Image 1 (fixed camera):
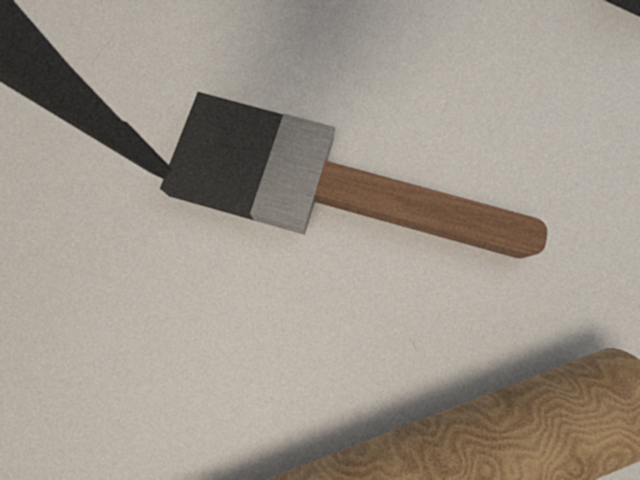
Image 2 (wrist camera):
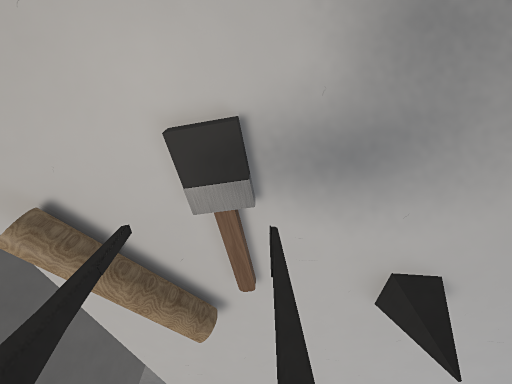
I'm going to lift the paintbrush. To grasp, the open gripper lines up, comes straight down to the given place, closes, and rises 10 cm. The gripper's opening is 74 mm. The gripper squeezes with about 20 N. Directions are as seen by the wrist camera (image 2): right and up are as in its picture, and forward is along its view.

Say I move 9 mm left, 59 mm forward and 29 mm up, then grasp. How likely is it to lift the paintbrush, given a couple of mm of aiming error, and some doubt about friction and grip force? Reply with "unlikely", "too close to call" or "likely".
too close to call
